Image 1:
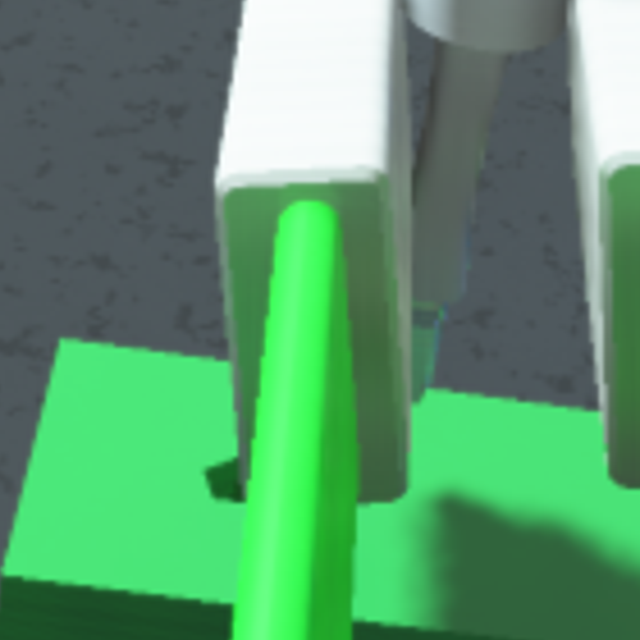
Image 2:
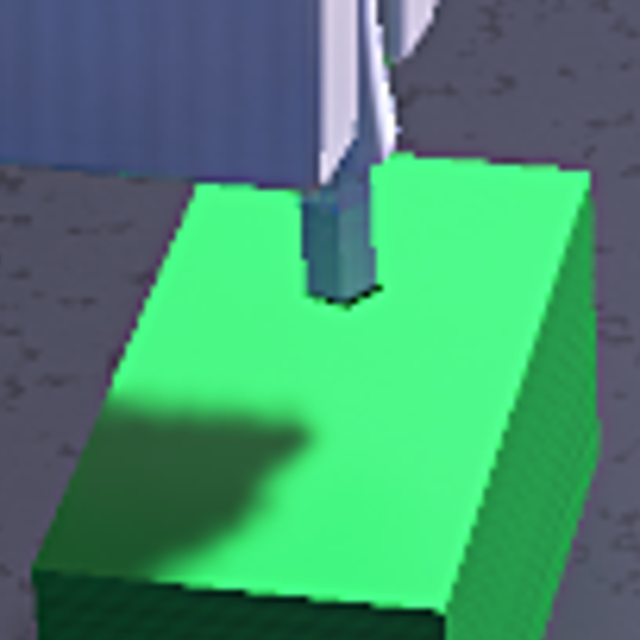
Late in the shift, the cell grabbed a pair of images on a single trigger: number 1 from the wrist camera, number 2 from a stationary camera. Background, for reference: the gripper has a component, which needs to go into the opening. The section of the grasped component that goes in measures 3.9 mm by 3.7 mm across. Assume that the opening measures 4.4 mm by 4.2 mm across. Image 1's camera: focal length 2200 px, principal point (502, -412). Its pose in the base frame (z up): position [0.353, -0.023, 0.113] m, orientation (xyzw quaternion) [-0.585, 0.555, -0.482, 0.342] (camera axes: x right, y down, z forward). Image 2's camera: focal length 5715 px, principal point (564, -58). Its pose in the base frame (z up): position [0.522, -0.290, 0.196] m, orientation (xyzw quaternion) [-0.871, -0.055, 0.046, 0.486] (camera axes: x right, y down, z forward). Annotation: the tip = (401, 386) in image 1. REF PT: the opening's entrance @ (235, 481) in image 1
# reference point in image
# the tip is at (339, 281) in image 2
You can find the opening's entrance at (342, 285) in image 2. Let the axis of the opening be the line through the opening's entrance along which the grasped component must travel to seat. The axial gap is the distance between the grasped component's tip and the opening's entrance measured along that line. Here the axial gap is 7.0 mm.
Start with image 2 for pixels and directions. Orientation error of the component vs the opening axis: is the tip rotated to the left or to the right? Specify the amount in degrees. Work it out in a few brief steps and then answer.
Tip at (339, 281)
10 mm back along its center line: (330, 124)
If it were straight, that would be at (330, 124)
The difference has a component of 0.2 px to the left
At about 19.05 px/mm, that's 0.2 / 19.05 = 0.0 mm
Its rear end leans asin(0.0 / 10) = 0° that way
=> 0°
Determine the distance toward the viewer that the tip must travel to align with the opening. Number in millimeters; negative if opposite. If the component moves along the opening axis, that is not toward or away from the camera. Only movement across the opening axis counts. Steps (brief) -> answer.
Image 2: tip at (339, 281), opening at (342, 285)
Image 1: tip at (401, 386), opening at (235, 481)
Let g be the gap along the axis, d the offset away from image 2's camera, and s the offset to the right in image 2
s ≈ -0.2 mm
In image 2 it looks 0.2 mm out along the axis: 0.82 g + 0.57 d = 0.2
In image 1 it looks 9.4 mm across the axis (right is positive): -0.96 d - 0.29 s = 9.4
Solving: g = 7.0 mm, d = -9.7 mm
=> -9.7
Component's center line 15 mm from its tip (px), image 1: (442, 188)
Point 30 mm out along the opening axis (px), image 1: (309, 73)
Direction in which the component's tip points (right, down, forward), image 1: [-0.19, 0.94, 0.30]
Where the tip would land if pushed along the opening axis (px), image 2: (345, 389)
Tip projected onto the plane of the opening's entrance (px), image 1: (382, 475)
